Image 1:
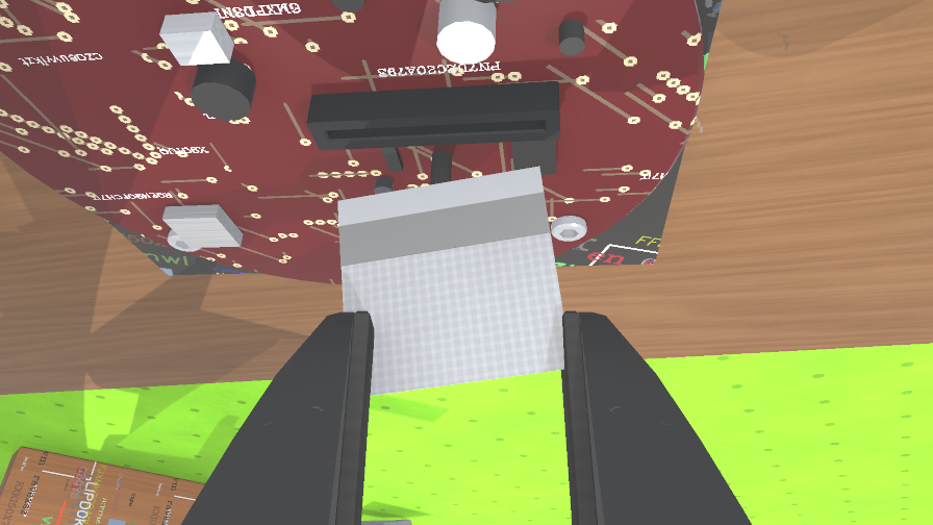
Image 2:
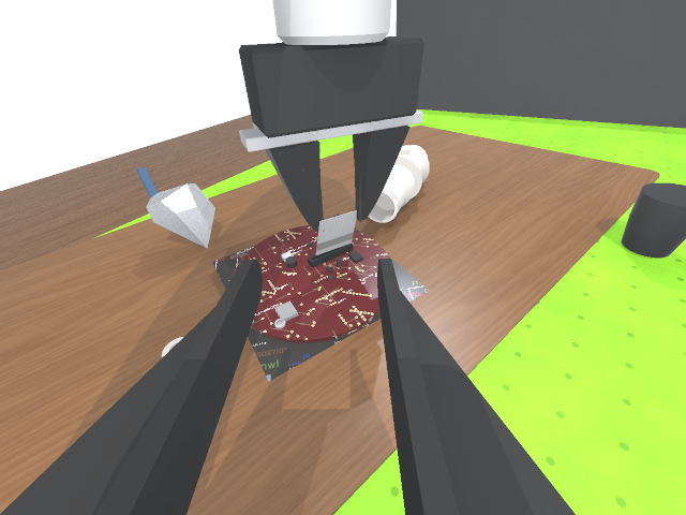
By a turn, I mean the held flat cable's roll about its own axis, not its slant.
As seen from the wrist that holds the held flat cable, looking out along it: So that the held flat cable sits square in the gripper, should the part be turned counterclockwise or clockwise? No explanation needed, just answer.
Clockwise
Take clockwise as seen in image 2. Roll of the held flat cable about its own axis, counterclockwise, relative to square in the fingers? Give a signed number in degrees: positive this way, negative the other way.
9.3
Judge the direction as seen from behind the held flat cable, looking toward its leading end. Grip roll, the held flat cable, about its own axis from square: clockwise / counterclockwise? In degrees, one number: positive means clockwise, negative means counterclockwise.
-9.3
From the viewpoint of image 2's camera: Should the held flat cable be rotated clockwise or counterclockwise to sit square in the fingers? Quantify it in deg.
9.3° clockwise
